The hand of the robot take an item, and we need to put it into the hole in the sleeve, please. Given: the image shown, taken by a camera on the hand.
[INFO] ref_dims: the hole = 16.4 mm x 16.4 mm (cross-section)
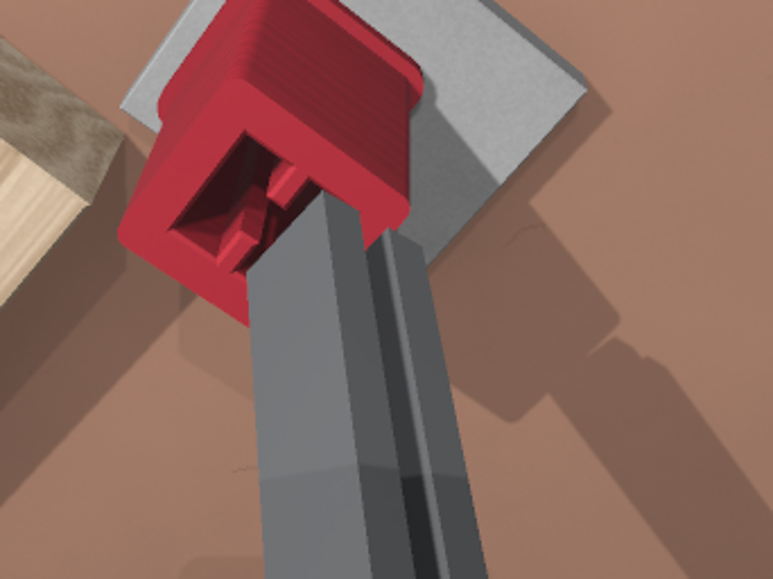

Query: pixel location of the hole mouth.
(262, 222)
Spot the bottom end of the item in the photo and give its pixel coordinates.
(334, 256)
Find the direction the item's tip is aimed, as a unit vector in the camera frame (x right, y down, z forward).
[-0.11, -0.74, 0.66]
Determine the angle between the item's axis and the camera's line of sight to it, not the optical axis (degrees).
42
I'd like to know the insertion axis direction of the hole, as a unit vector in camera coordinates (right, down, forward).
[0.02, -0.56, 0.83]
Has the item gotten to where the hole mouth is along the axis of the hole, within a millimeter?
no
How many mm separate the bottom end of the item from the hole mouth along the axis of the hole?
10.4 mm
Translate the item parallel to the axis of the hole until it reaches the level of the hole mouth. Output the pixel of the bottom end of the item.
(338, 218)
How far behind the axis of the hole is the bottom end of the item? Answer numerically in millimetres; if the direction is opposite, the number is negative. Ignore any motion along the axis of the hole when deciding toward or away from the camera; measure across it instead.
-2.4
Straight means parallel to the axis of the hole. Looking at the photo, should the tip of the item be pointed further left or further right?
It should be pointed further right.
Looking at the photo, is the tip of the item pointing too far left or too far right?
It's pointing too far left.
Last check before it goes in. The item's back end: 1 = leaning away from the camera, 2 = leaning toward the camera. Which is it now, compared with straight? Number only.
1
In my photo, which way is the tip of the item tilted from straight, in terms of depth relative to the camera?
Toward the camera
